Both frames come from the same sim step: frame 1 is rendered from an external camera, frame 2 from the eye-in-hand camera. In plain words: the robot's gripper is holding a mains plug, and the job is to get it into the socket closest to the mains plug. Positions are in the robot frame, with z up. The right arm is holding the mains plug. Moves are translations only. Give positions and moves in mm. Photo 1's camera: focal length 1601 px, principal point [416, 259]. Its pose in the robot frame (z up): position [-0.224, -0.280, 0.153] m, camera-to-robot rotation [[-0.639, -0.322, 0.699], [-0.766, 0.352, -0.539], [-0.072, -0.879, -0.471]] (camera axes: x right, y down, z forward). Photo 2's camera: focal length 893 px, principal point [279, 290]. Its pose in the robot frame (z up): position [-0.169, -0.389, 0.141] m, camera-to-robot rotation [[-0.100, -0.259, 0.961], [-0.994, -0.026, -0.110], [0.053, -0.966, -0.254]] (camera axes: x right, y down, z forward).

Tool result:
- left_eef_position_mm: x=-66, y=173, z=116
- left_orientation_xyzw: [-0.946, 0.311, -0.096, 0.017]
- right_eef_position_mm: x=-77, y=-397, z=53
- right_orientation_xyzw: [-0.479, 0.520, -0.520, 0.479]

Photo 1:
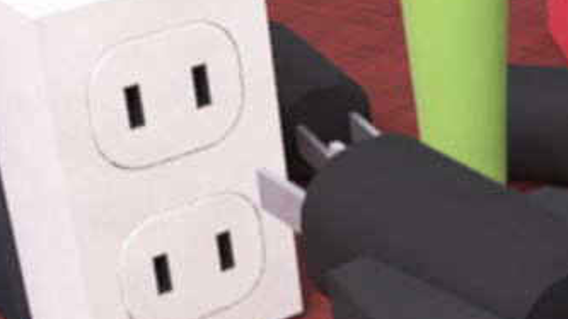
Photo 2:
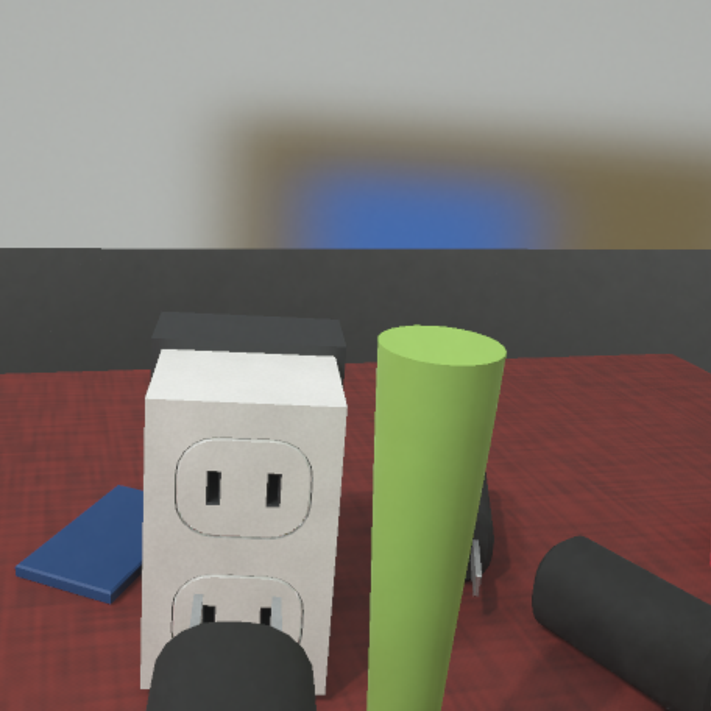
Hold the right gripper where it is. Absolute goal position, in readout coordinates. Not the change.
x=-77, y=-397, z=53
